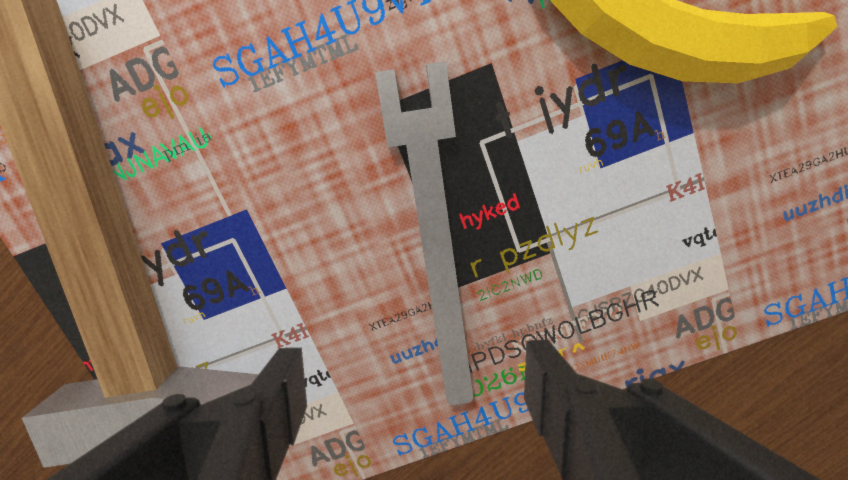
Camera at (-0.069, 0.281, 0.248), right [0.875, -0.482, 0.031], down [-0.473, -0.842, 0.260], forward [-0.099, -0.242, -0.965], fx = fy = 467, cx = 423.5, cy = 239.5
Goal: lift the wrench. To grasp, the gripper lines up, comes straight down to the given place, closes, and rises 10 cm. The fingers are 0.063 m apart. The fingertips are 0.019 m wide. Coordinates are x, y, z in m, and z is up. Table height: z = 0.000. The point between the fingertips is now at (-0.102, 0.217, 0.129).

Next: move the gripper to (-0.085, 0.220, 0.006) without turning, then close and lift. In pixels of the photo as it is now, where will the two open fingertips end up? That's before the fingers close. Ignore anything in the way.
(380, 233) and (497, 231)

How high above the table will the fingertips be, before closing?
0.006 m

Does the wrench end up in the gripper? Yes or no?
Yes

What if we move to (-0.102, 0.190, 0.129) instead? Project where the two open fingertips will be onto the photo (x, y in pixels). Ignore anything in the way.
(353, 446) and (563, 438)

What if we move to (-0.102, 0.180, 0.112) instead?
(375, 434) and (559, 427)

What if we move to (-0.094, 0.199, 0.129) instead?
(362, 412) and (576, 404)
